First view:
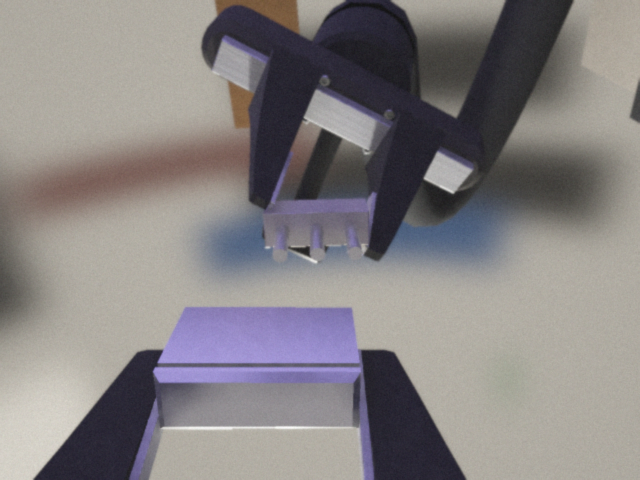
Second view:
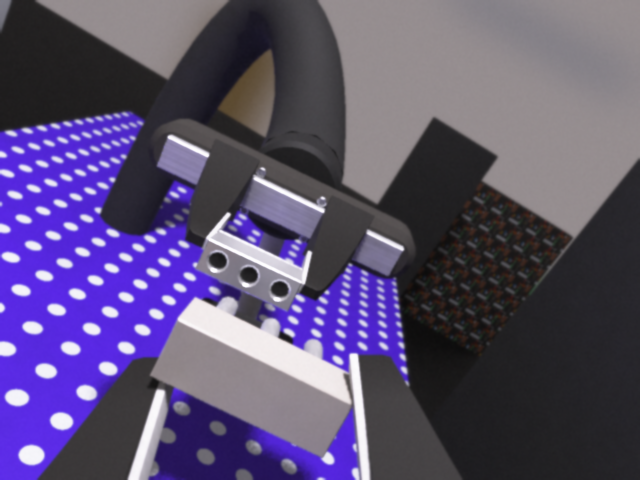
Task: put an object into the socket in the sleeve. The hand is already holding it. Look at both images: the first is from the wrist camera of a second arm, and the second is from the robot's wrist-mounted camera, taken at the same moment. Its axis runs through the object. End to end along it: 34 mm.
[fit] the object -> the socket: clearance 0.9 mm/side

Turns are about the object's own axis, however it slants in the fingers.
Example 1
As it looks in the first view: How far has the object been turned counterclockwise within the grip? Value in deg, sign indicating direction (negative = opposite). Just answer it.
+28
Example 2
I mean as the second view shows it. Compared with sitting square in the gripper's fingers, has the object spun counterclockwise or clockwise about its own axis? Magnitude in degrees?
28° clockwise
